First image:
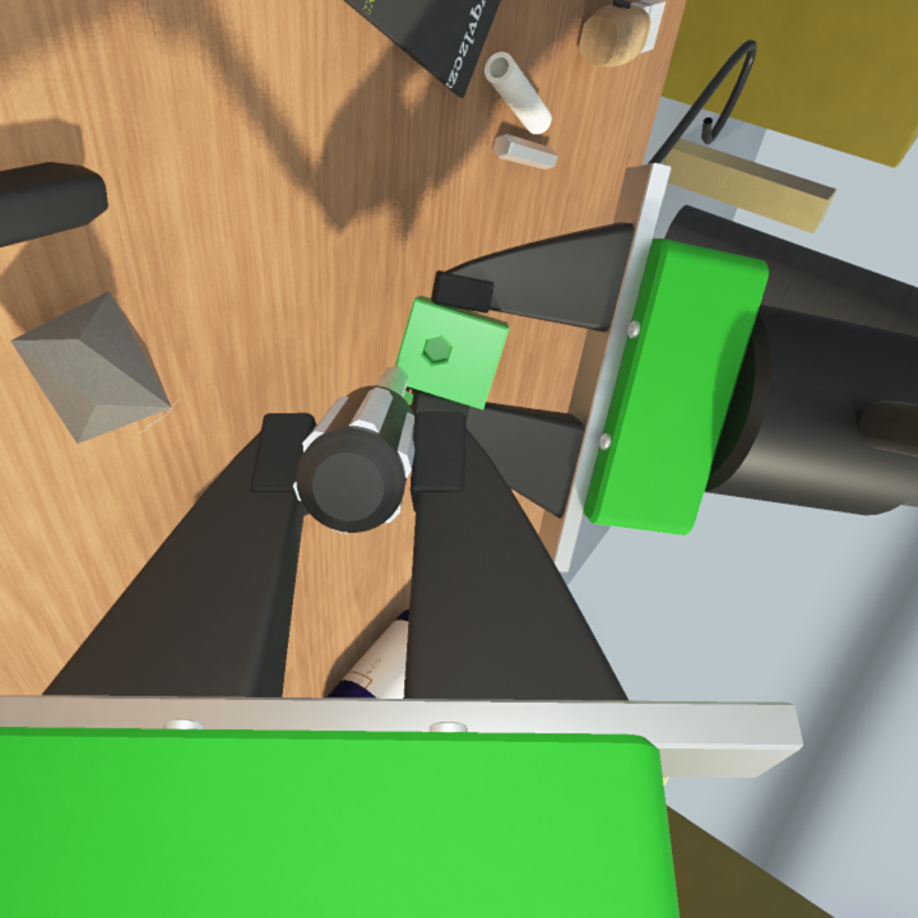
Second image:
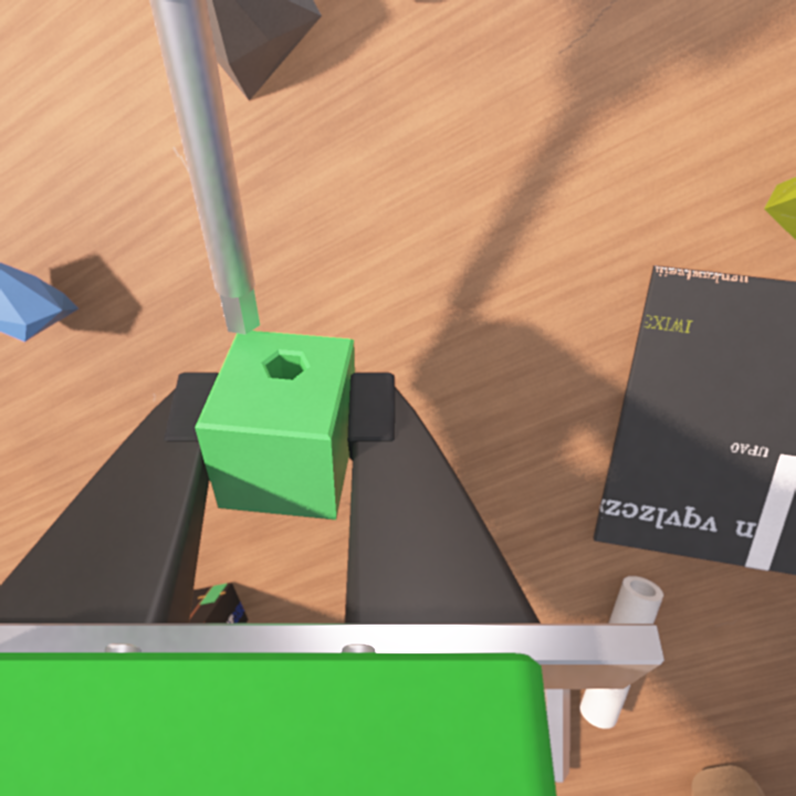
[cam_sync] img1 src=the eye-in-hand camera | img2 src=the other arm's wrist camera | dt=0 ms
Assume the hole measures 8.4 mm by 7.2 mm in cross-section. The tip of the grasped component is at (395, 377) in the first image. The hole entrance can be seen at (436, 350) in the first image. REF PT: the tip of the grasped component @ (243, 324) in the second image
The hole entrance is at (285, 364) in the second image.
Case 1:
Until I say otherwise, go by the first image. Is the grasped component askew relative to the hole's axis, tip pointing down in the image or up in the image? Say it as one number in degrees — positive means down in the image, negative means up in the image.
-1
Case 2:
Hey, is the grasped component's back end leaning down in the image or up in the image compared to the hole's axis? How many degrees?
down, 1°
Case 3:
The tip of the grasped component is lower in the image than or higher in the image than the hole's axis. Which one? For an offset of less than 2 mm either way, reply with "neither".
lower
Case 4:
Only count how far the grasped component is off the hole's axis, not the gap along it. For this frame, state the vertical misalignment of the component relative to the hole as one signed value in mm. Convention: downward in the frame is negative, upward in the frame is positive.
-8 mm
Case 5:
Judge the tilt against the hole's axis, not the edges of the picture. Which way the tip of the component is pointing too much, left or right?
It points too much to the left.
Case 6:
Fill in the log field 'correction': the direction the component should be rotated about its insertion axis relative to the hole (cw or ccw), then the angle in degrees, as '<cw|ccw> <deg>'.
ccw 5
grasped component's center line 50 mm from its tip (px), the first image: (380, 412)
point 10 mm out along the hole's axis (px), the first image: (433, 354)
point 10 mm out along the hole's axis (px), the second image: (280, 324)
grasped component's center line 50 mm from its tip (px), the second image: (192, 70)
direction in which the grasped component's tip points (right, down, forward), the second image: [-0.02, 0.68, 0.73]
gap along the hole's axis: 2 mm
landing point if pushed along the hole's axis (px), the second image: (244, 331)
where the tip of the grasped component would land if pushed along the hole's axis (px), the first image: (396, 376)
